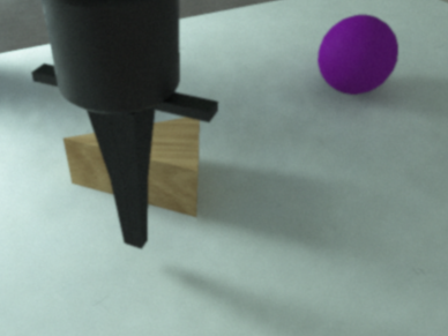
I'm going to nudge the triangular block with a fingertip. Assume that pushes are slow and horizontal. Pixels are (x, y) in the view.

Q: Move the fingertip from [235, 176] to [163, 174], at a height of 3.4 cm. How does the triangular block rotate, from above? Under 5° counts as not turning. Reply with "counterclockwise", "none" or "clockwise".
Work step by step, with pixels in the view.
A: In the view, it goes mostly left.
The center of mass is at [154, 163]. Projected to the push's height, it's at [153, 149].
The push's line passes below the center of mass.
Pushing left, below the center of mass, turns it clockwise.
Answer: clockwise
